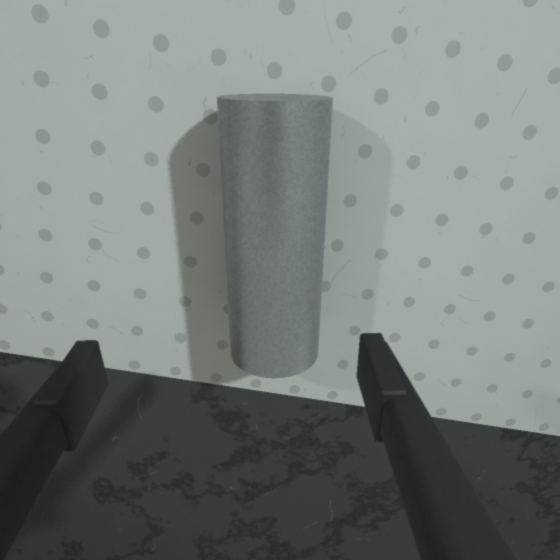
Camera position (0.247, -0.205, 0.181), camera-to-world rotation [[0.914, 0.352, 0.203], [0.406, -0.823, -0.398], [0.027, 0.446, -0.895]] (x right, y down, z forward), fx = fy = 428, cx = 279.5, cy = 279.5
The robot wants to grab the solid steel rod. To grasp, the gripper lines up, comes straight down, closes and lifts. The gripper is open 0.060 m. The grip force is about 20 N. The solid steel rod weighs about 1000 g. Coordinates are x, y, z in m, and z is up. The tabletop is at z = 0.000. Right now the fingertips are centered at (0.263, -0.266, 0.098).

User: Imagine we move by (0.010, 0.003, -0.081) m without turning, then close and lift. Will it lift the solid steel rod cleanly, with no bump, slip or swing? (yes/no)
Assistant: yes
